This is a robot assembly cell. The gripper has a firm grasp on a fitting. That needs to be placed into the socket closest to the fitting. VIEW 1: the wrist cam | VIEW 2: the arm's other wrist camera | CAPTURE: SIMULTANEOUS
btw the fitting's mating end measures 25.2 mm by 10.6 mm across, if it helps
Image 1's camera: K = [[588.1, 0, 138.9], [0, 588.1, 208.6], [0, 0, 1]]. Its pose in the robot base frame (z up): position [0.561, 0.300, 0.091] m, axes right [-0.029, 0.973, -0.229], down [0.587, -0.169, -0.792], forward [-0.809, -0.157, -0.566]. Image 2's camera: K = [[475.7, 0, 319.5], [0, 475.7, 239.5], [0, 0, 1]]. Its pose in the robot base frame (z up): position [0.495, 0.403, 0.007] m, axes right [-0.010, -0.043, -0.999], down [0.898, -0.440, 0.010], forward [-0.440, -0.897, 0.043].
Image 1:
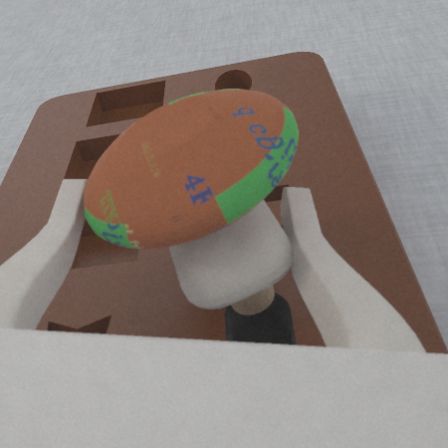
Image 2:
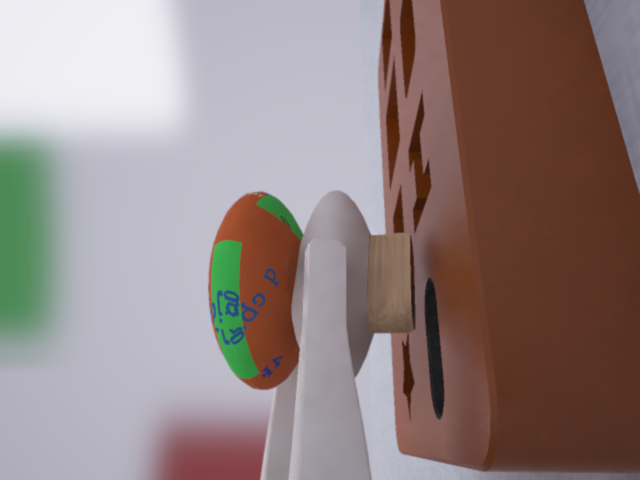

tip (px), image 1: (245, 280)
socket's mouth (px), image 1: (259, 337)
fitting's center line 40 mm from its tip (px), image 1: (177, 148)
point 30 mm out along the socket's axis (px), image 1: (242, 234)
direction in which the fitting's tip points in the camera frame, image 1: [0.44, 0.75, 0.49]
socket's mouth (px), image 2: (433, 345)
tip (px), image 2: (412, 280)
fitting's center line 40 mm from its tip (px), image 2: (252, 289)
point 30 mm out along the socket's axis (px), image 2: (294, 345)
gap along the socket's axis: 3 mm
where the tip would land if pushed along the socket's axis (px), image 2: (426, 280)
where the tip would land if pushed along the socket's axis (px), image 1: (246, 289)
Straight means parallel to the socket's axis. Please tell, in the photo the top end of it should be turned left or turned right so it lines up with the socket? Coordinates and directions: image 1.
right
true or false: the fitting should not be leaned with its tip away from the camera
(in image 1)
false
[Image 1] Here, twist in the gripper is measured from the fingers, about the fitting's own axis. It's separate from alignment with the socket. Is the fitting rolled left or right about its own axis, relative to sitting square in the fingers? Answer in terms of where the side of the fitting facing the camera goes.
right
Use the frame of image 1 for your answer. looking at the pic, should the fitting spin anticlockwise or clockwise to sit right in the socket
clockwise
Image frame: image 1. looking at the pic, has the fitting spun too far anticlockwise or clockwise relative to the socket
anticlockwise
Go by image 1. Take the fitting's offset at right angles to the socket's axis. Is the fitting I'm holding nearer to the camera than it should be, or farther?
It's farther than it should be.
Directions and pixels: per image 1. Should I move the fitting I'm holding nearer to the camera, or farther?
I should move it nearer.
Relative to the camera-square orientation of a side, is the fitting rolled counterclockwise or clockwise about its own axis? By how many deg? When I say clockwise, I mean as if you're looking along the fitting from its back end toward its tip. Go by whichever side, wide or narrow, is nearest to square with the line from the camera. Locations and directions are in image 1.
clockwise, 1°
